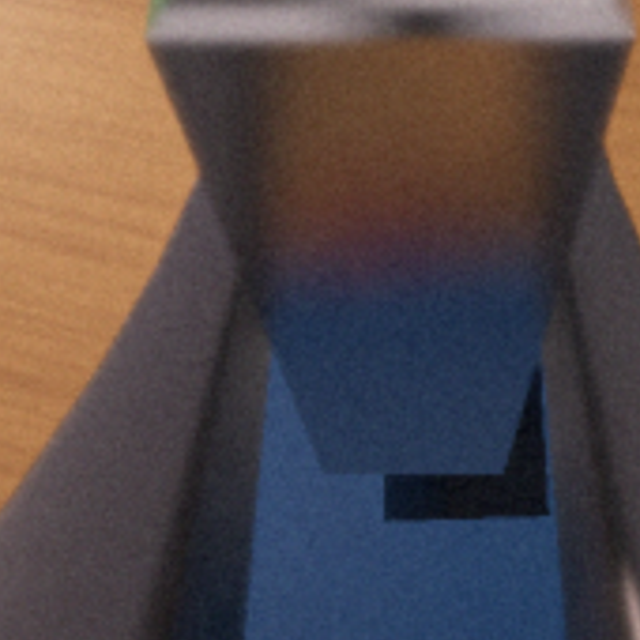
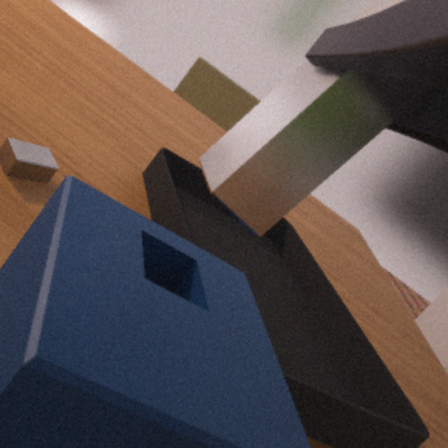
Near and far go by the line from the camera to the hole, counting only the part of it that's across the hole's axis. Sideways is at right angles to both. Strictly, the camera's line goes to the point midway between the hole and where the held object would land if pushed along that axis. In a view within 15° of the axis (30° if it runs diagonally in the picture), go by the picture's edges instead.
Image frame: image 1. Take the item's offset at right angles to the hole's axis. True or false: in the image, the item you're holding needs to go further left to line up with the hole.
False
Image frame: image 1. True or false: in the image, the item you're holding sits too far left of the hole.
True
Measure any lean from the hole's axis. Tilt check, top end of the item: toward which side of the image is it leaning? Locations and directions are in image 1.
Right
